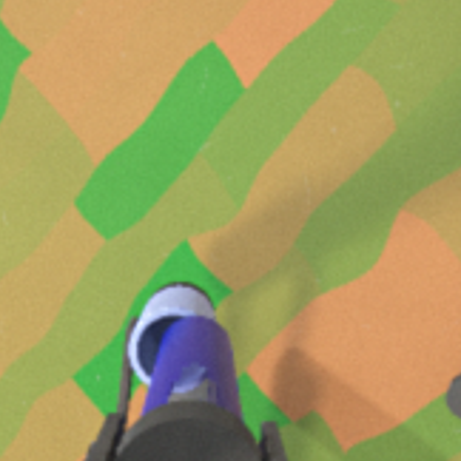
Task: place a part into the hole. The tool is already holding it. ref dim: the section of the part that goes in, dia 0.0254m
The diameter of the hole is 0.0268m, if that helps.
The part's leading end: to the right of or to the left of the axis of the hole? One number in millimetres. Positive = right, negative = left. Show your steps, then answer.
Tip at (196, 349), hole at (173, 351)
Gap along the axis ≈ 1.1 mm
Pushed straight in, it lands at (196, 349)
Its miss has a component of 22.9 px right
Scale that way ≈ 2.8 px/mm
Offset = 22.9 / 2.8 = 8.2 mm
So: 8.2

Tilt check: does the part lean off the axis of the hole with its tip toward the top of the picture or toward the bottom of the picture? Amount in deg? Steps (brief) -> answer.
Tip at (196, 349)
50 mm back along its center line: (194, 390)
If it were straight, that would be at (193, 389)
The difference has a component of 0.3 px toward the bottom of the picture
At about 3.35 px/mm, that's 0.3 / 3.35 = 0.1 mm
Its back end leans asin(0.1 / 50) = 0° that way
So: 0°

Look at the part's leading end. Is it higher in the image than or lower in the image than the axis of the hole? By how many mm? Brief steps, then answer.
Tip at (196, 349), hole at (173, 351)
Gap along the axis ≈ 1.1 mm
Pushed straight in, it lands at (196, 349)
Its miss has a component of 1.8 px toward the top of the picture
Scale that way ≈ 2.72 px/mm
Offset = 1.8 / 2.72 = 0.7 mm
So: Higher, 0.7 mm

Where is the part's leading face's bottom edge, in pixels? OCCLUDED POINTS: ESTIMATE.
(197, 380)

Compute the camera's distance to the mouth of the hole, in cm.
24.9 cm

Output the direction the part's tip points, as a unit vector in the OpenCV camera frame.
[-0.05, -0.23, 0.97]
